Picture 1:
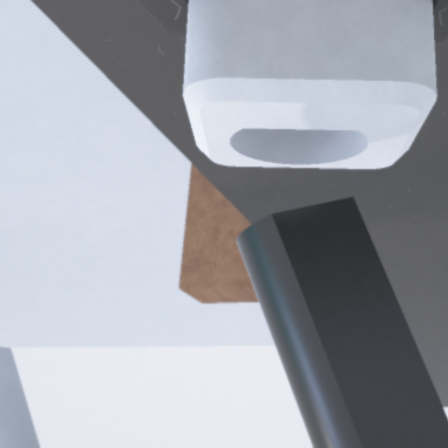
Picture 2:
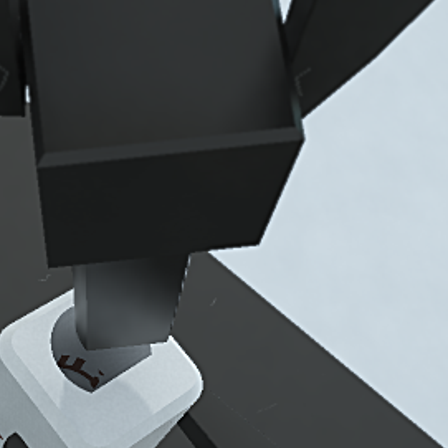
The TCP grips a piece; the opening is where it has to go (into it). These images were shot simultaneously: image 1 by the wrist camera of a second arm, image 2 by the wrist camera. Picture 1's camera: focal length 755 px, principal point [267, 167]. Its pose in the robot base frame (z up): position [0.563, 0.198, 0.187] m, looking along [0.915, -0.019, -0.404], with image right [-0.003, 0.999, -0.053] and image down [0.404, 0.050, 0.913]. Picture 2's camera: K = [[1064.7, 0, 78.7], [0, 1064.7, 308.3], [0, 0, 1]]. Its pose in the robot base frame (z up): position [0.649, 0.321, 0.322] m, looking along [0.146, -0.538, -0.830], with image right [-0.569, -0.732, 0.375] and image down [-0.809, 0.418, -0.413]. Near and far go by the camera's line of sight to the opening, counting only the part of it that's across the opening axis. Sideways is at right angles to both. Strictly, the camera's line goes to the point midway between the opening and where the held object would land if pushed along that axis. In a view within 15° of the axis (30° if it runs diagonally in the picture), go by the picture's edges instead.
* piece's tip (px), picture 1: [295, 218]
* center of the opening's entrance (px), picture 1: [298, 144]
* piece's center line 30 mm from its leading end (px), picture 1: [370, 408]
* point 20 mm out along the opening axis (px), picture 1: [297, 268]
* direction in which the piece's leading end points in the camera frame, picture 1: [-0.35, -0.89, 0.28]
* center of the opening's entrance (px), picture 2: [101, 347]
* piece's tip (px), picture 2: [123, 319]
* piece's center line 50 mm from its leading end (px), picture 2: [133, 229]
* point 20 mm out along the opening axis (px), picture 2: [132, 300]
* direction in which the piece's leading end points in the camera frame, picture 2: [0.01, 0.29, 0.96]
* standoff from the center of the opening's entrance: 12.4 mm
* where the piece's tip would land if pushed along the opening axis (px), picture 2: [104, 348]
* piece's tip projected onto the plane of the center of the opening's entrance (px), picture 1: [296, 143]
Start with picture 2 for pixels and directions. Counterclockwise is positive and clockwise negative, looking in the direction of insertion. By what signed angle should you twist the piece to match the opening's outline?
+31°
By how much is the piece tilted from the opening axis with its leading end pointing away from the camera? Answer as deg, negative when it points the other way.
21
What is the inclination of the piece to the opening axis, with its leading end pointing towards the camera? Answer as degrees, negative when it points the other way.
-21
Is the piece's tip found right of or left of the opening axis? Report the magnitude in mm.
right, 0.6 mm
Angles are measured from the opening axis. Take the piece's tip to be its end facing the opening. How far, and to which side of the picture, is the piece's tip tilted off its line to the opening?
7° to the right
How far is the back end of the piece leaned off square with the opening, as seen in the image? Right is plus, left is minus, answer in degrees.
-7°
